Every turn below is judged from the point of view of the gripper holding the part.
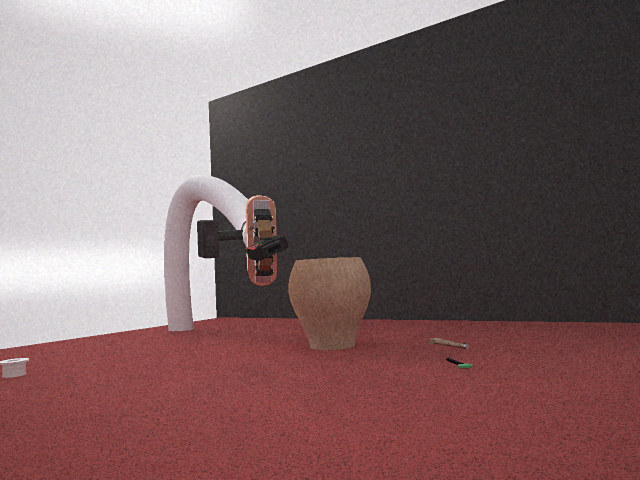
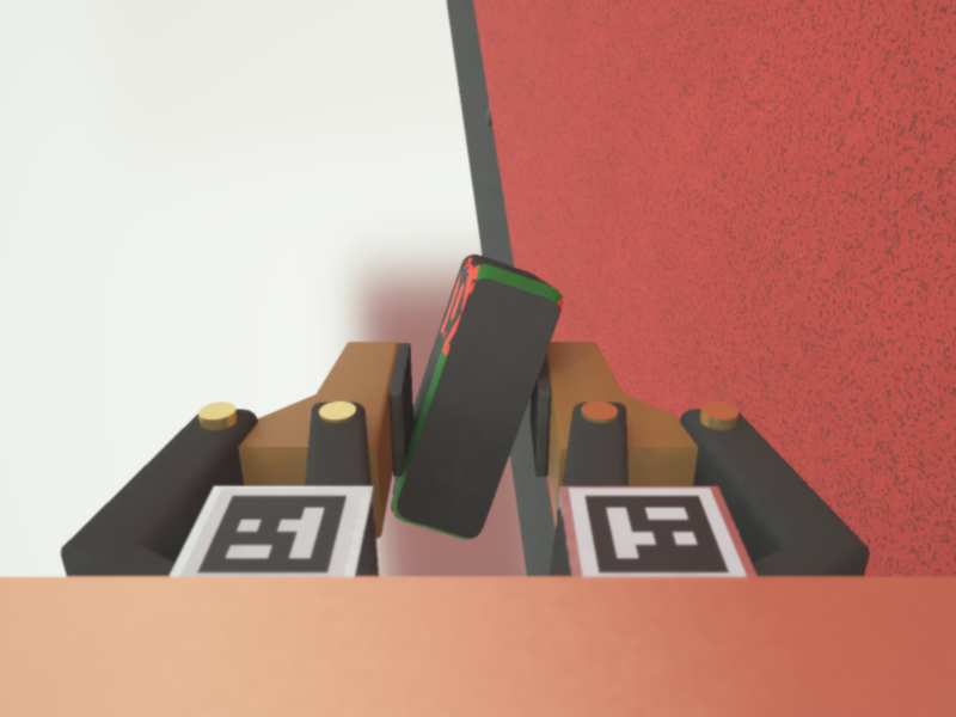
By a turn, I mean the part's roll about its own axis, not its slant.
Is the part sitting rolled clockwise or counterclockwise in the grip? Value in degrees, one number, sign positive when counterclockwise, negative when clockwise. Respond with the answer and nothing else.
-19
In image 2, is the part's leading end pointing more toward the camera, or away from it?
away
